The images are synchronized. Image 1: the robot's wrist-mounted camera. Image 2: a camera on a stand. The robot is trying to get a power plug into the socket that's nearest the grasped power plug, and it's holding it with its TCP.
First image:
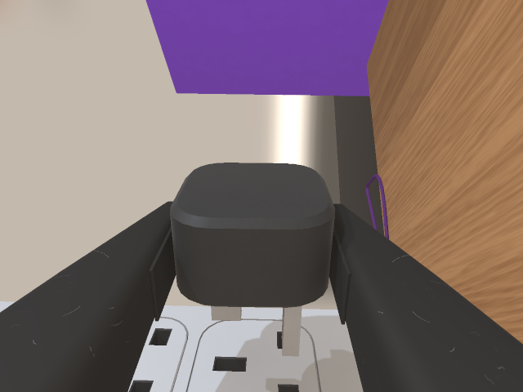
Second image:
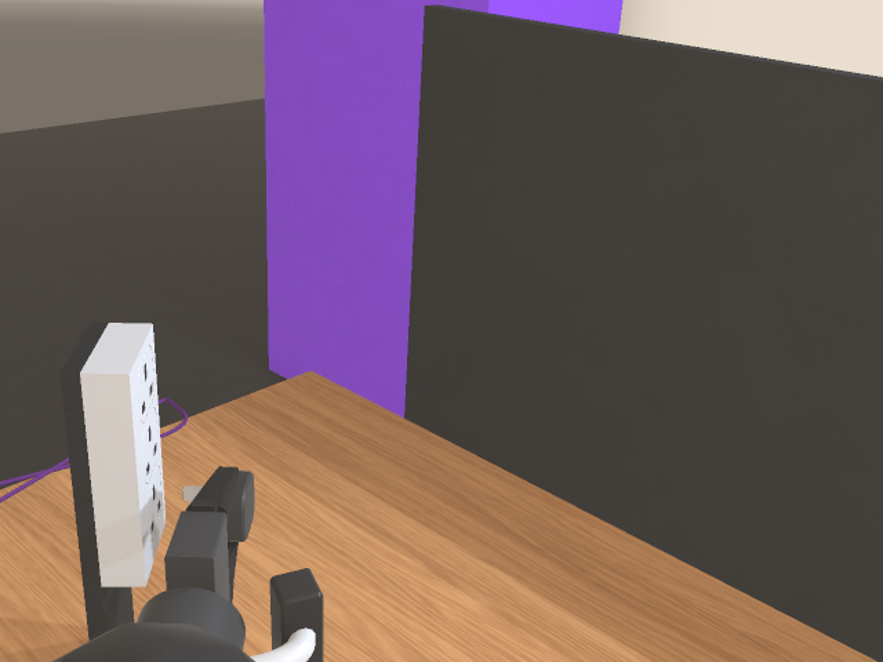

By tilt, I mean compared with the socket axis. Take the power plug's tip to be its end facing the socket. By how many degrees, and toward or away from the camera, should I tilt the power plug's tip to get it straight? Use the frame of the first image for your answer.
3.8 degrees, toward the camera.
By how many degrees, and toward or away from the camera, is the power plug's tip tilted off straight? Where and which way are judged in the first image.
3.8 degrees, away from the camera.
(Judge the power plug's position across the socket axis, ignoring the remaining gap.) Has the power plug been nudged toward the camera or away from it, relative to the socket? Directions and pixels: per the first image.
Toward it
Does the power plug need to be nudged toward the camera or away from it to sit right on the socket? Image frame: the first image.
Away from it
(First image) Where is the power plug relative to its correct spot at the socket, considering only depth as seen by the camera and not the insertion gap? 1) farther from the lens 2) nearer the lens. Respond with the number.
2
